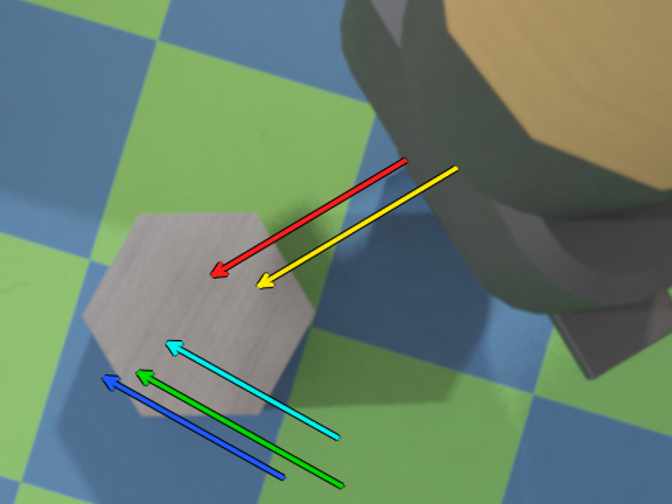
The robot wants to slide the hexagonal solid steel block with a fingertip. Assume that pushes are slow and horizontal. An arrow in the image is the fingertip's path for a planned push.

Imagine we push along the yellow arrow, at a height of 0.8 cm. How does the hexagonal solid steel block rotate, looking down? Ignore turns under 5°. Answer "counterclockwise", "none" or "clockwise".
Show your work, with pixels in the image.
The push goes from (456, 168) to (259, 285).
In the image, it goes mostly left.
The center of mass is at (201, 315).
The push's line passes through the center of mass.
Pushing left, through the center of mass, slides it with almost no turn.
Answer: none
